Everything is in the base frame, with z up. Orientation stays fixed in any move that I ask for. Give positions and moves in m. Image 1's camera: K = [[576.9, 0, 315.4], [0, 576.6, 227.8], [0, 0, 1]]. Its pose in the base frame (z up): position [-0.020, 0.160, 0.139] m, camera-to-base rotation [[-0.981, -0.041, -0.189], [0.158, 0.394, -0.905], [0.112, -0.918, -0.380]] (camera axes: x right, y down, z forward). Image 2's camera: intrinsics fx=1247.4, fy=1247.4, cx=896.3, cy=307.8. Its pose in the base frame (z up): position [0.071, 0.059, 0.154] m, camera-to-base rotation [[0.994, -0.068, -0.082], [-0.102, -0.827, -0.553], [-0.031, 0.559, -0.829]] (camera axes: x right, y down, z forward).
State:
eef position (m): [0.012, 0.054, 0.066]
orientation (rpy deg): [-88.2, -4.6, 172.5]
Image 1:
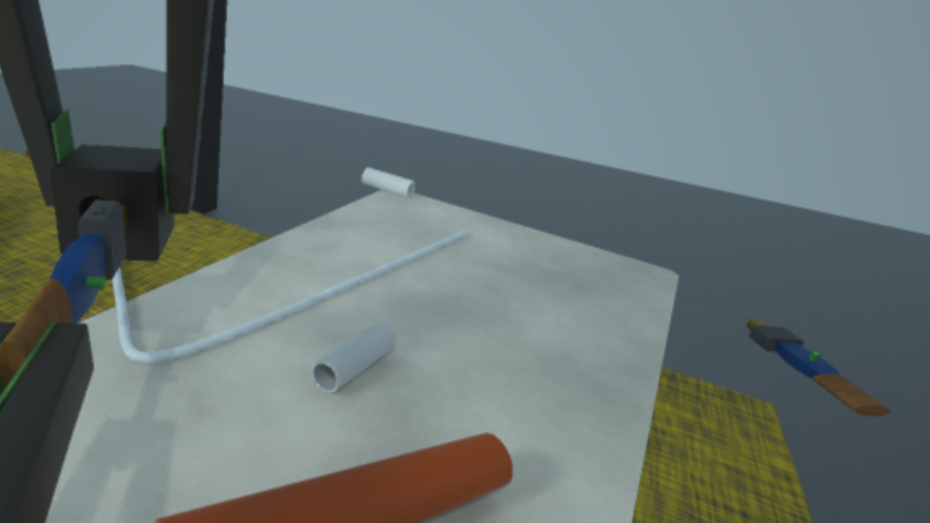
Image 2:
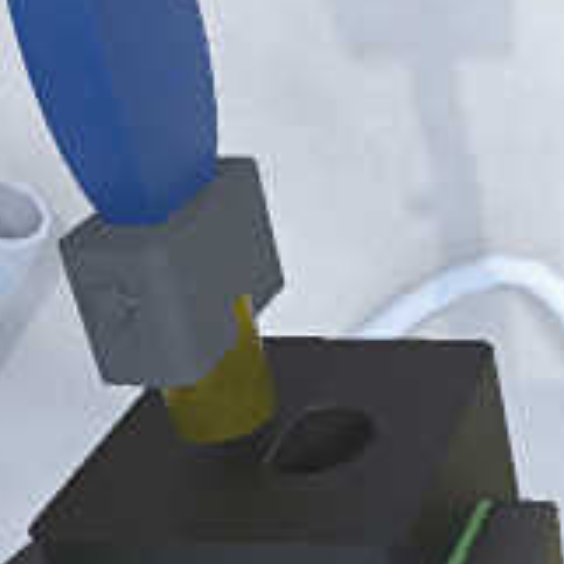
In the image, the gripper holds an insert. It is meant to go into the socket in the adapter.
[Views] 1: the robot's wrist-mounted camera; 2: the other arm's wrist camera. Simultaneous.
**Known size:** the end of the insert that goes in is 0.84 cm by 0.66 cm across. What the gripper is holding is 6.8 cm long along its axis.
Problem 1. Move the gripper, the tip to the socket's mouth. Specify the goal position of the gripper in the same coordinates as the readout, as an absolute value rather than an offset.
[0.019, 0.051, 0.066]

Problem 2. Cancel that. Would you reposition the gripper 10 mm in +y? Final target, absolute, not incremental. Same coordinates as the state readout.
[0.012, 0.064, 0.066]
